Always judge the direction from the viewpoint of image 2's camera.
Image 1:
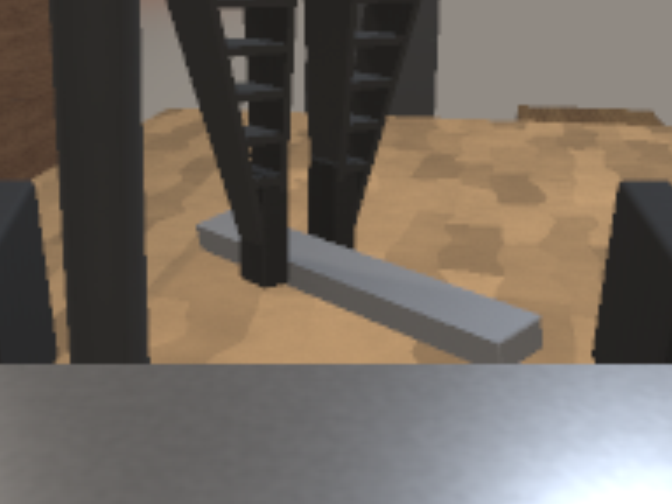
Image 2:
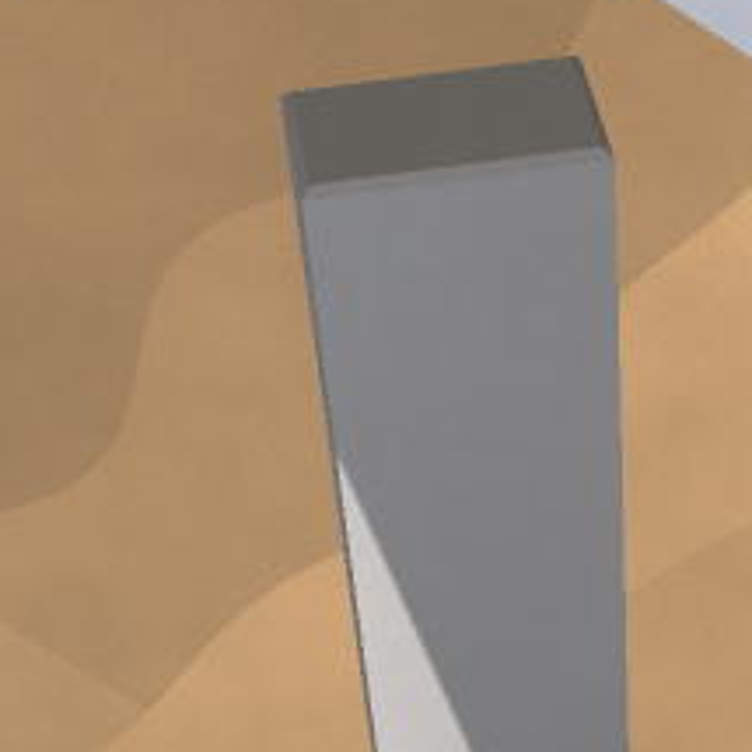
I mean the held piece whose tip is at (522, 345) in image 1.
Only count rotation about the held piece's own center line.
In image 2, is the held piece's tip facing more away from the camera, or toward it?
toward

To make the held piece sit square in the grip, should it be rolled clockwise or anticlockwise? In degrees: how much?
13° clockwise

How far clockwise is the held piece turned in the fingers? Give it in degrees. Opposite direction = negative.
-13
